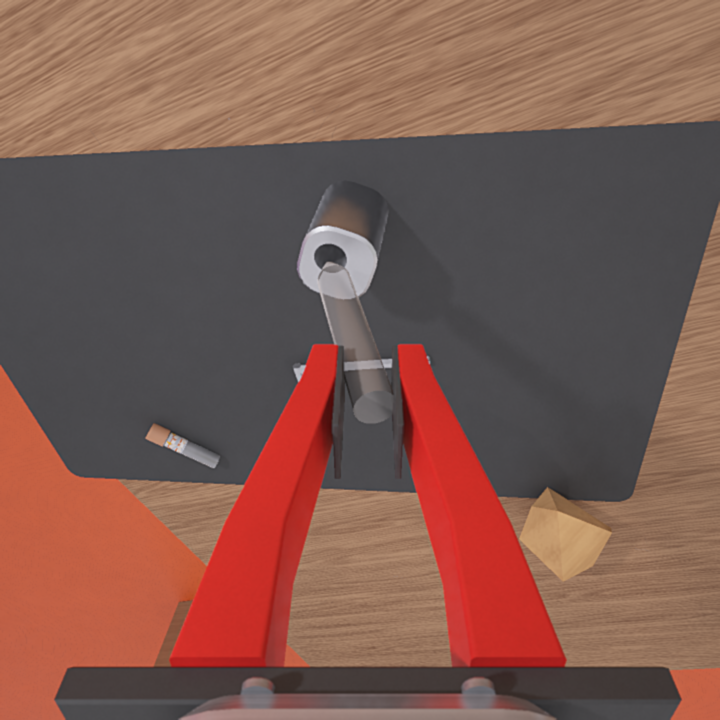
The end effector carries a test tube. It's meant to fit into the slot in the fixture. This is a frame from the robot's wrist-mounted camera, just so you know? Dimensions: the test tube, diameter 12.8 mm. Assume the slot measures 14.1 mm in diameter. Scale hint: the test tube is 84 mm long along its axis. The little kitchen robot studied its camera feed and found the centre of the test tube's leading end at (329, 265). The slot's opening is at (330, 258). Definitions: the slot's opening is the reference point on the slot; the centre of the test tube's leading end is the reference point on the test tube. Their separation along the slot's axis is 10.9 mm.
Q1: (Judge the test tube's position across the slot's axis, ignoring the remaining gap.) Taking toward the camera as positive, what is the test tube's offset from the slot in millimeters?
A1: 3.8 mm
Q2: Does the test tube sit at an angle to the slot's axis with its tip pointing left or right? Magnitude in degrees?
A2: 17.8° left
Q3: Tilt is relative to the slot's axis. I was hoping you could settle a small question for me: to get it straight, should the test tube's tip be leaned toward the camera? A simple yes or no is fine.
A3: Yes
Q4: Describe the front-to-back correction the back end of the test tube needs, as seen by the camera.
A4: Leaning away from the camera
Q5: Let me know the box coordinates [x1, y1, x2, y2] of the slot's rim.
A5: [313, 243, 347, 273]
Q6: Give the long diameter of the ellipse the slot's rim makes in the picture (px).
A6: 34
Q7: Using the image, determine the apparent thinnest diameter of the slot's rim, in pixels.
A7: 29
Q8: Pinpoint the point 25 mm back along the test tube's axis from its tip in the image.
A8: (340, 298)
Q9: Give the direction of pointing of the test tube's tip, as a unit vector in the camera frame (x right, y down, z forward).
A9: [-0.21, -0.61, 0.77]
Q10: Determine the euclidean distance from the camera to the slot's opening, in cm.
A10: 25.1 cm
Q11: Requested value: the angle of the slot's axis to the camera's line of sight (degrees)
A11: 32.6
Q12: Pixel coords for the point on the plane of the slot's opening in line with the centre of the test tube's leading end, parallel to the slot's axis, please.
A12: (334, 251)
